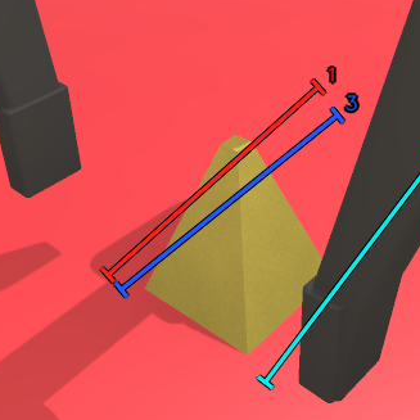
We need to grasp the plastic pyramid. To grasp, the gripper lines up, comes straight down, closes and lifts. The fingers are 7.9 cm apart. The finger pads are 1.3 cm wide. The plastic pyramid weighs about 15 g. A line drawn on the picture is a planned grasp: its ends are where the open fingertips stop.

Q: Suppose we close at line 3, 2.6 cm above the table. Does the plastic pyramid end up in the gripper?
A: Yes
